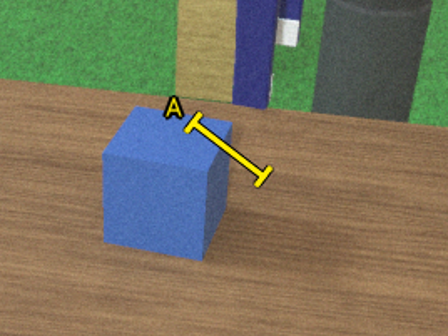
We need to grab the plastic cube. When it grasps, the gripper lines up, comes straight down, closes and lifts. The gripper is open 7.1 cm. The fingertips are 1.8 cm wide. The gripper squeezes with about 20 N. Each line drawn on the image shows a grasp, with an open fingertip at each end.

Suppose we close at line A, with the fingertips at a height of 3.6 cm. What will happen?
It slips out as the fingers close.
